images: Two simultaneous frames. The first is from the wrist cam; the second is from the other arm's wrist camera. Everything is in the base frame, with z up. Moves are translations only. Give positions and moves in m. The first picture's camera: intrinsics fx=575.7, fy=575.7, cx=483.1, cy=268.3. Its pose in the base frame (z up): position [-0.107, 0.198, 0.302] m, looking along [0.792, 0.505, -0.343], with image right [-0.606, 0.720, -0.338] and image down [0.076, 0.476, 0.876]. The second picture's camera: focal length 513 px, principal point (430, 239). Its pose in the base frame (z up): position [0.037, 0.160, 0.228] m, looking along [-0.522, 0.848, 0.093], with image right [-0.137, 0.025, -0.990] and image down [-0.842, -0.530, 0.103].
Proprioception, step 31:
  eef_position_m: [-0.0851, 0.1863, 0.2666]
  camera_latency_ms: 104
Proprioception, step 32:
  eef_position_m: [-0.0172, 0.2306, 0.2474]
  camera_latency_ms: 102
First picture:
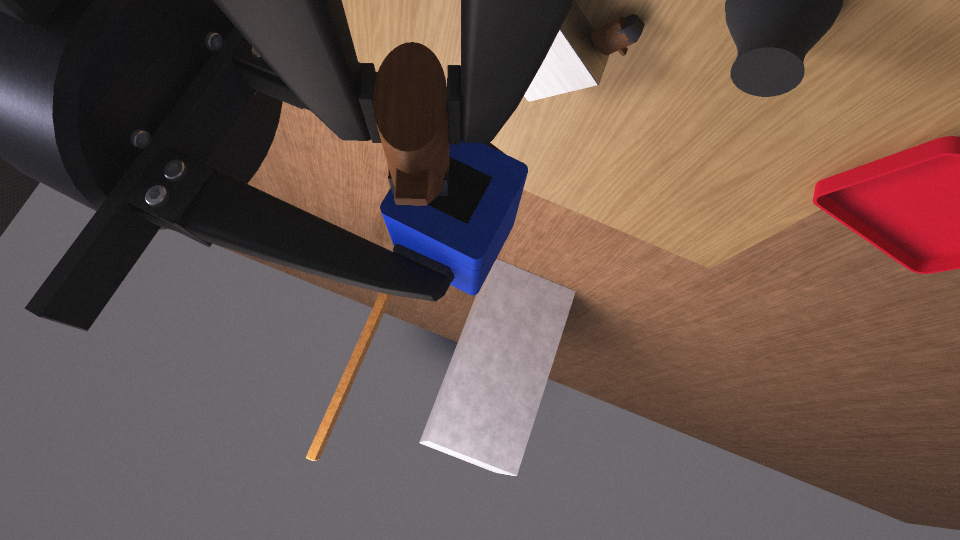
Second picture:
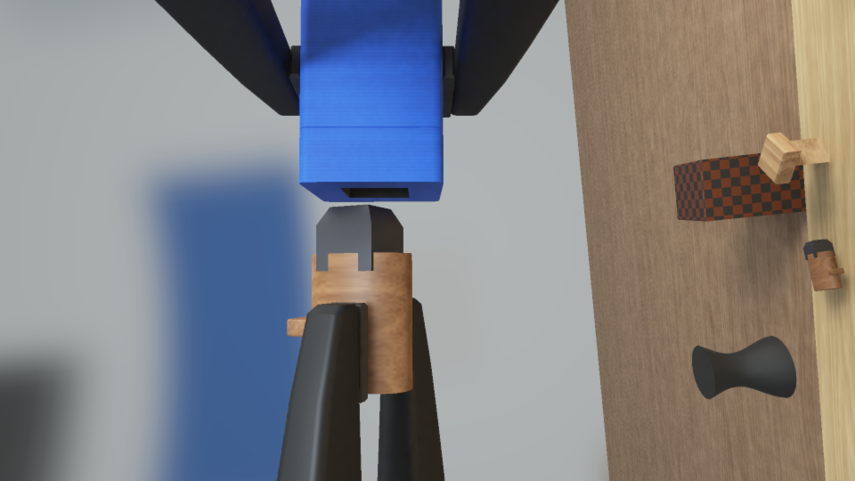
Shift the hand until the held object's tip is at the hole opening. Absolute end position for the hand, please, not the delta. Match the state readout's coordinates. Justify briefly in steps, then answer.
Now at [-0.0172, 0.2306, 0.2474]
Move by [-0.0011, 0.0076, -0.0018]
x: -0.0172 - 0.0011 = -0.0183
y: 0.2306 + 0.0076 = 0.2382
z: 0.2474 - 0.0018 = 0.2456
Answer: [-0.0183, 0.2382, 0.2456]
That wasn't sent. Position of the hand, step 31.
[-0.0851, 0.1863, 0.2666]
